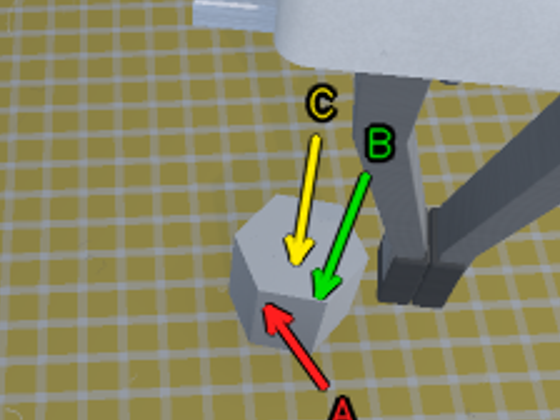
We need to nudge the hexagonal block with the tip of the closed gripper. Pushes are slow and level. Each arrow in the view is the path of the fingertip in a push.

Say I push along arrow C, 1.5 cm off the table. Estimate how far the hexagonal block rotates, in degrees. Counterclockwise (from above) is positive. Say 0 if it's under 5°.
0
